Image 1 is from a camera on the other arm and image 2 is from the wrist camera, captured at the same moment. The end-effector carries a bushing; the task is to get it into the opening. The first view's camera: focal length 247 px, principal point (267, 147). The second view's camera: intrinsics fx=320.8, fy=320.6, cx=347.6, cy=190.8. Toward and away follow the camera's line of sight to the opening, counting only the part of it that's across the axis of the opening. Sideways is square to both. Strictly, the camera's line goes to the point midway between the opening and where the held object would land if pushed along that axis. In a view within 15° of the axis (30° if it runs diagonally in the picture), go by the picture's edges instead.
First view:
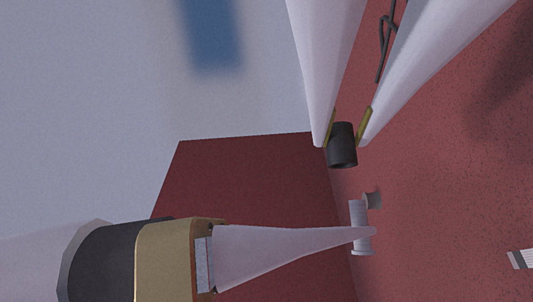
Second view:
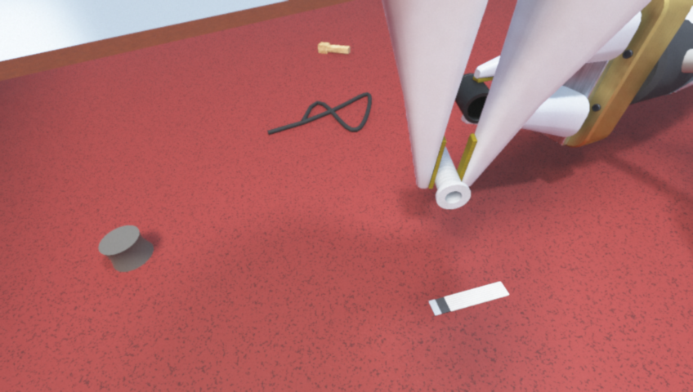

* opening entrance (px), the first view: (342, 165)
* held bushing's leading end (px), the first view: (356, 200)
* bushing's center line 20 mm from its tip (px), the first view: (360, 231)
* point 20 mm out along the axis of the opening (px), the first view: (346, 200)
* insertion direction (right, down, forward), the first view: [-0.03, -0.96, 0.29]
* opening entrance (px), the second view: (480, 108)
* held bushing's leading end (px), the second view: (436, 152)
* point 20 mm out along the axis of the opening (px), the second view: (494, 129)
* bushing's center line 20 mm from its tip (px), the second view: (445, 177)
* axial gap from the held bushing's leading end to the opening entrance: 0.0184 m
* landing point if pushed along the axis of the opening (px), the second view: (428, 132)
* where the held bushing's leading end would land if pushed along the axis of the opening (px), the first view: (353, 173)
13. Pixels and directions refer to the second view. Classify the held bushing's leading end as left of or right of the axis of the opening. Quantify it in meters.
left, 0.0285 m
